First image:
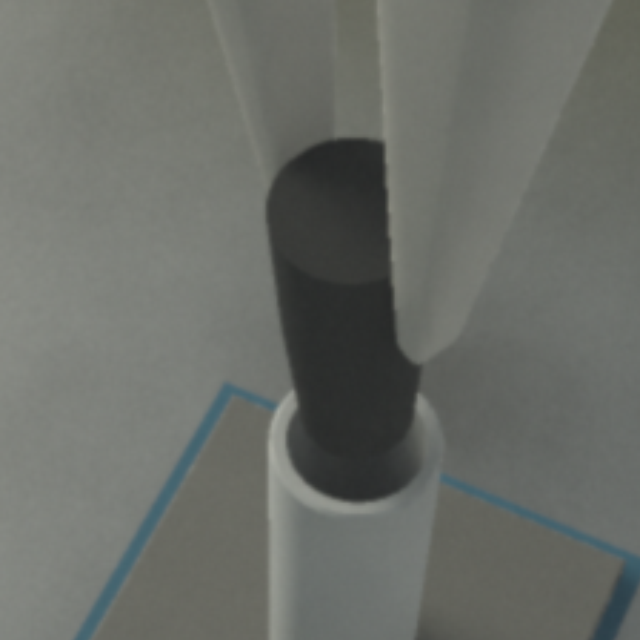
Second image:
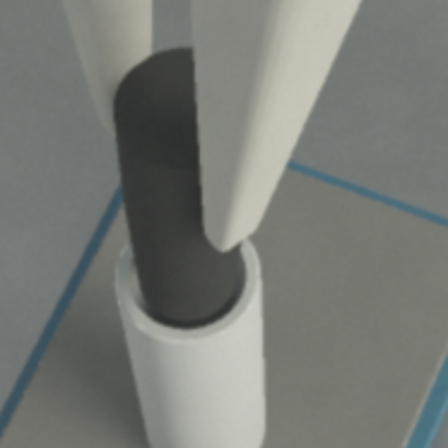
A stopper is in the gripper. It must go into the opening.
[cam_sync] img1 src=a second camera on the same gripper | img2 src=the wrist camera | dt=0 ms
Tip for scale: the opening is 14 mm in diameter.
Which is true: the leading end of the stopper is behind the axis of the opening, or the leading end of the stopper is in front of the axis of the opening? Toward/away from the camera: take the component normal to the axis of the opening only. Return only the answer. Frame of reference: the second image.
In front
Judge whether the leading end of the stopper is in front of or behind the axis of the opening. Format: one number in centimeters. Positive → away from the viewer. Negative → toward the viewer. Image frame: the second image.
-0.2
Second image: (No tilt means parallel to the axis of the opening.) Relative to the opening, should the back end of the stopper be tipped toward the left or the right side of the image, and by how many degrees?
Toward the left side, 3 degrees
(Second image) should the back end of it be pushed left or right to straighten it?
left
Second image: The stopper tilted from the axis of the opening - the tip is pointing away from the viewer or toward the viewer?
Toward
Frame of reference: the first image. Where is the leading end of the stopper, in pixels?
(357, 407)
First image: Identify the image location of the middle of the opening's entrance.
(356, 440)
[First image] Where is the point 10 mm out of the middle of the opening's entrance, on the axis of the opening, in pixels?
(361, 384)
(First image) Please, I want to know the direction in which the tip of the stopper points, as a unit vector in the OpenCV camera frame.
[0.02, 0.37, 0.93]
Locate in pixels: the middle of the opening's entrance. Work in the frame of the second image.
(187, 275)
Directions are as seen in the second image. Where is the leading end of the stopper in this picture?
(186, 276)
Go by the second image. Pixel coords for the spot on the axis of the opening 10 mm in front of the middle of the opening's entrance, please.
(182, 235)
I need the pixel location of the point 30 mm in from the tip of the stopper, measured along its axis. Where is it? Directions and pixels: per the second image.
(185, 124)
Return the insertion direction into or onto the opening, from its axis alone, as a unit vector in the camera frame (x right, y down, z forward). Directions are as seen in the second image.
[0.07, 0.32, 0.95]
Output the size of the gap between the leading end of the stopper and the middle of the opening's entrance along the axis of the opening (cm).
0.3 cm
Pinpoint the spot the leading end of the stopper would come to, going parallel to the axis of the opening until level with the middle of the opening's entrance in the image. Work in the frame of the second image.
(188, 289)
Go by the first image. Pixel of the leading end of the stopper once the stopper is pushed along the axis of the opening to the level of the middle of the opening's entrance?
(355, 425)
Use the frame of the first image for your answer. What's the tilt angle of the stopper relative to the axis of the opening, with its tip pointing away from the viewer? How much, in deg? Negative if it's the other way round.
3
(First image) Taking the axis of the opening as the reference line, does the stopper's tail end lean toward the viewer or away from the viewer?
Toward
